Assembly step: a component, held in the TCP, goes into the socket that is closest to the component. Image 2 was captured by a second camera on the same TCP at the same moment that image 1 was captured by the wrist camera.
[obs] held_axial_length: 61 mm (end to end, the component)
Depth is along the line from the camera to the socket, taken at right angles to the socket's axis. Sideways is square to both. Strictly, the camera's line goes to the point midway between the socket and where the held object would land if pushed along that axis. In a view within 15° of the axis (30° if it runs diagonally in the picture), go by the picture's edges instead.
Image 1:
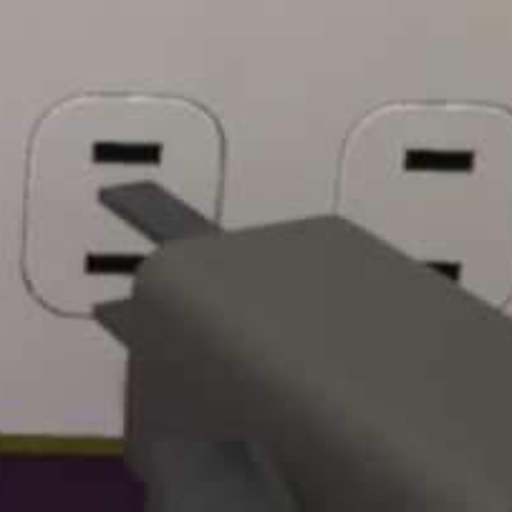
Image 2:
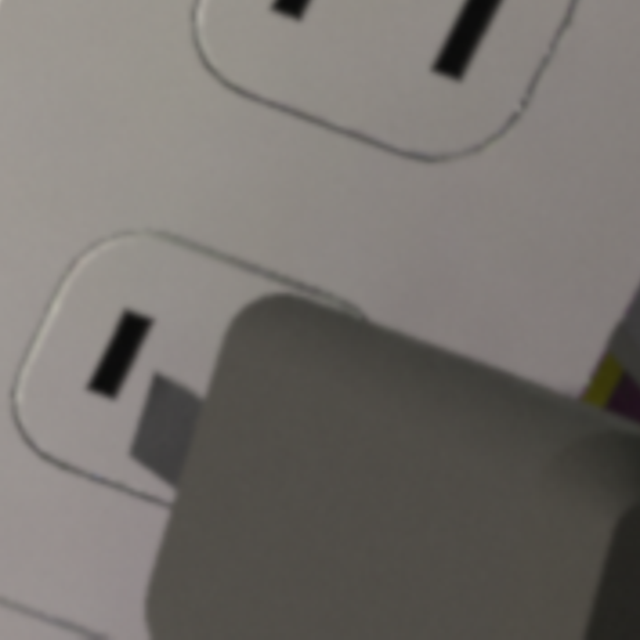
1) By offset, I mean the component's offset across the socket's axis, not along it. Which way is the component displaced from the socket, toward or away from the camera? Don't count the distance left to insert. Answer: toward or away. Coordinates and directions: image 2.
away

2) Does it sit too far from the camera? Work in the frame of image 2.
Yes.

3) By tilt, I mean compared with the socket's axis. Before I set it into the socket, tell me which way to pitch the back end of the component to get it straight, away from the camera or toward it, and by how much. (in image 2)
Away from the camera by 15°

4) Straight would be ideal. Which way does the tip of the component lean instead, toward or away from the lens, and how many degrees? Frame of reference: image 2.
Away from the lens, 15°

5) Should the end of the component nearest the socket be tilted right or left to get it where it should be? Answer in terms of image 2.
right
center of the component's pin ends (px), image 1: [119, 246]
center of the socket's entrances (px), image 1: [123, 209]
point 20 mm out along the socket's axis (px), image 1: [170, 306]
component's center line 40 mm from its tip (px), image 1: [403, 470]
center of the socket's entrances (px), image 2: [197, 383]
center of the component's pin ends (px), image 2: [229, 444]
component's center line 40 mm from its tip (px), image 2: [508, 621]
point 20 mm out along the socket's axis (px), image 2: [275, 548]
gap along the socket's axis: 5.1 mm
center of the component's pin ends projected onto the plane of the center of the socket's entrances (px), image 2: [211, 406]
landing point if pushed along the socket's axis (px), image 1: [109, 224]

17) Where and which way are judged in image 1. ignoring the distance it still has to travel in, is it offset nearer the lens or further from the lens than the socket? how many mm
further from the lens, 0.9 mm

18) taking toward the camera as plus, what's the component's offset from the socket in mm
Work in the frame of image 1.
-0.9 mm
